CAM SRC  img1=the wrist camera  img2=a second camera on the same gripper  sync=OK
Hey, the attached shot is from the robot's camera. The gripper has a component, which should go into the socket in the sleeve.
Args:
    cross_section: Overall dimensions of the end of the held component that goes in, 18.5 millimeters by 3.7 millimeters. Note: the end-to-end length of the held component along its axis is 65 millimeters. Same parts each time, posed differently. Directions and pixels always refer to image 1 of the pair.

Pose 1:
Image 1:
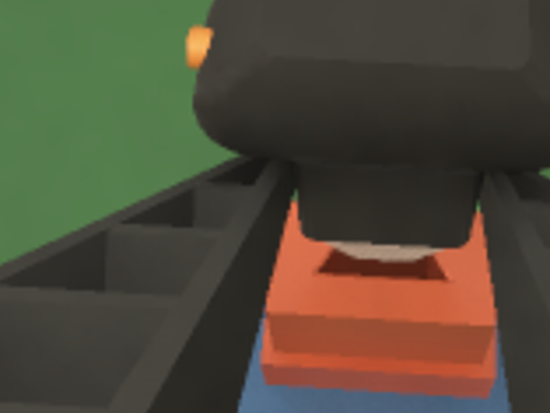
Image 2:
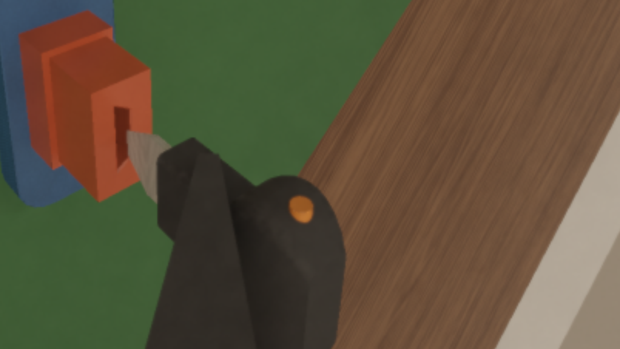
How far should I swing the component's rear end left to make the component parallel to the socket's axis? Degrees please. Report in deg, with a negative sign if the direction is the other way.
0
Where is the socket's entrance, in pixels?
x=383, y=261
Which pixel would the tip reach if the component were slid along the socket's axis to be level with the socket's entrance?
x=383, y=261
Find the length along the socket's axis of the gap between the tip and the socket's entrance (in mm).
2.7 mm

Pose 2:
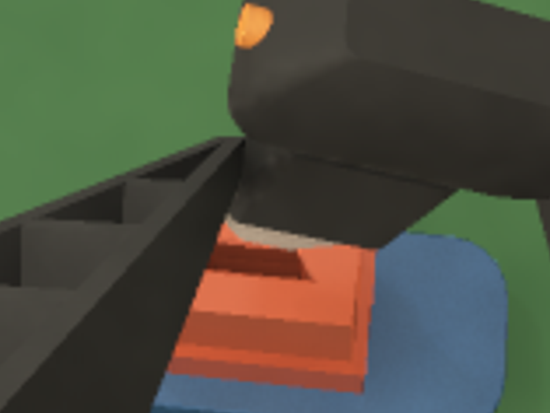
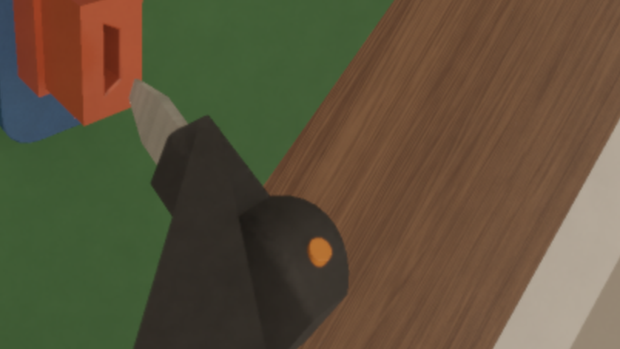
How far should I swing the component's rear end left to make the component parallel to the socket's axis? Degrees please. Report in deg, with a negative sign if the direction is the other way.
21
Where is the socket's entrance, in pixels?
x=249, y=259
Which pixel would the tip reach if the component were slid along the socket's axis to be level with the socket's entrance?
x=270, y=262
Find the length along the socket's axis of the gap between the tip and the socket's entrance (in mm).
9.8 mm
